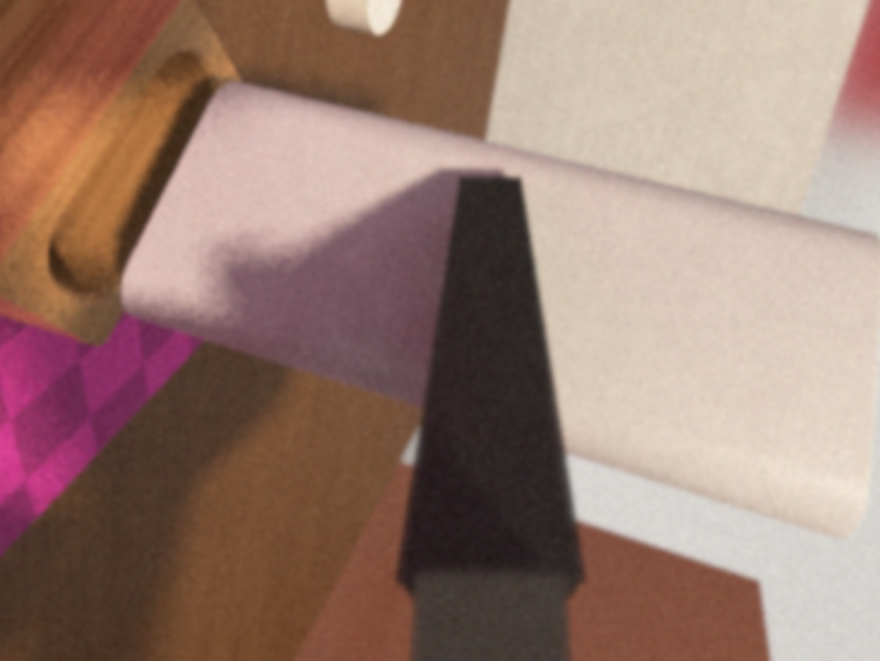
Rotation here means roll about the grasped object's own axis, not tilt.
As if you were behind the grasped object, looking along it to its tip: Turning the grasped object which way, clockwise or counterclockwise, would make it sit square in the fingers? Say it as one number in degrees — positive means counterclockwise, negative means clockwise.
-14
